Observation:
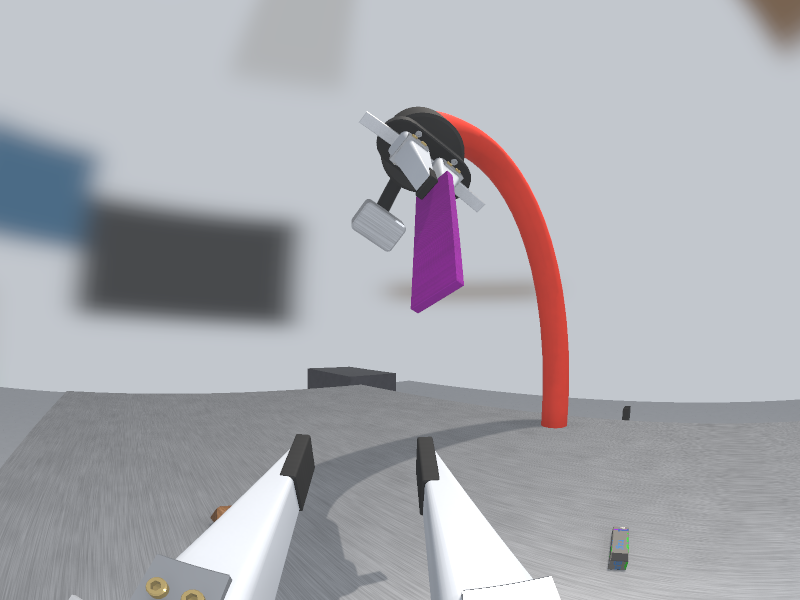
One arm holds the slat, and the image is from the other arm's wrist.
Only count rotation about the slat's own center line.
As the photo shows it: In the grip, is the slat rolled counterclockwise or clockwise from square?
clockwise
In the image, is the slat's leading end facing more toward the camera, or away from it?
toward
